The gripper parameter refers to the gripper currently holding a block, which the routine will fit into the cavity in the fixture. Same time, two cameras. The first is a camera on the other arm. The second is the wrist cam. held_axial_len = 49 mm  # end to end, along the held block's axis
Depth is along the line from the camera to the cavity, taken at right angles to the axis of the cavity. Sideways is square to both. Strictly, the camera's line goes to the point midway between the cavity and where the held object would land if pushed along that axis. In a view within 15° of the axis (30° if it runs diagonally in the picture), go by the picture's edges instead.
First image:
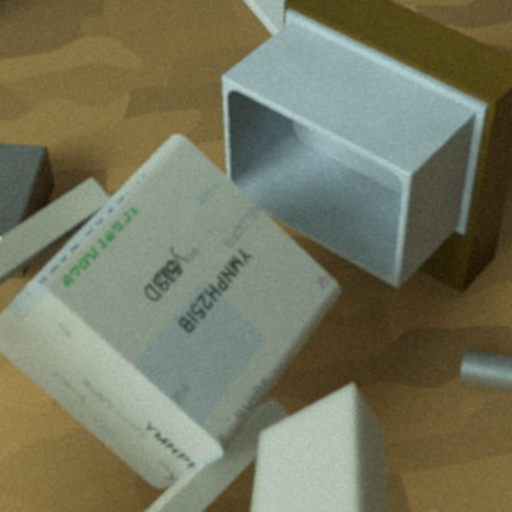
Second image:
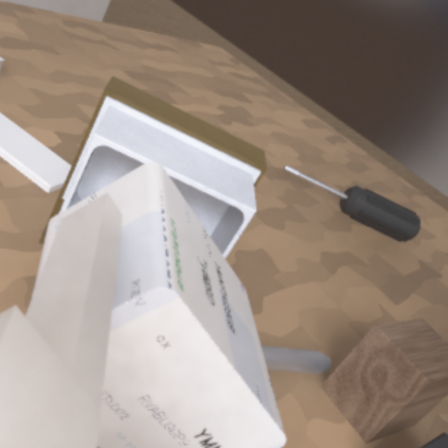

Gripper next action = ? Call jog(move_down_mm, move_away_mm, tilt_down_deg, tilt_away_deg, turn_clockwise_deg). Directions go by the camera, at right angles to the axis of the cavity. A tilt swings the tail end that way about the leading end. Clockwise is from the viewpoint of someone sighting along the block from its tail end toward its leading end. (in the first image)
jog(3.1, 6.6, -6, 5, -33)
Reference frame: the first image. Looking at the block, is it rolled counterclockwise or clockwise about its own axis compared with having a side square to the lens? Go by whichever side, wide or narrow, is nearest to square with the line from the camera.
Clockwise
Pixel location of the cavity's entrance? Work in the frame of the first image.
(310, 184)
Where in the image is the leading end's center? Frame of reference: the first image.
(228, 241)
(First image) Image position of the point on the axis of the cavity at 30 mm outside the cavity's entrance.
(231, 256)
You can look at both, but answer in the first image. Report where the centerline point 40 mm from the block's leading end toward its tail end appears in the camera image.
(125, 362)
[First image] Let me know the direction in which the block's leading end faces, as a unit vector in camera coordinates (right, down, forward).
[0.48, -0.66, 0.58]
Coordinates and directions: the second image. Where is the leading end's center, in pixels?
(151, 261)
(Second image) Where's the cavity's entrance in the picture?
(149, 222)
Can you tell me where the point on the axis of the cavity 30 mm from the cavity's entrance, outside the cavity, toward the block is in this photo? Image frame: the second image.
(138, 275)
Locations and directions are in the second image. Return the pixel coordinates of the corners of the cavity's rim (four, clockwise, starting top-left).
(96, 140), (249, 213), (196, 295), (56, 231)
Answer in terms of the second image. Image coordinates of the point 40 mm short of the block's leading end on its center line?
(157, 372)
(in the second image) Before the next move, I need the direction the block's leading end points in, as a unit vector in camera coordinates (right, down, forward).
[-0.02, -0.54, 0.84]
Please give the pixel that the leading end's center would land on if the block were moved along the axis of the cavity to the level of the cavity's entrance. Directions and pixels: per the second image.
(162, 205)
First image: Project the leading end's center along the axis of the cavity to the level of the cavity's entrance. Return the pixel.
(314, 164)
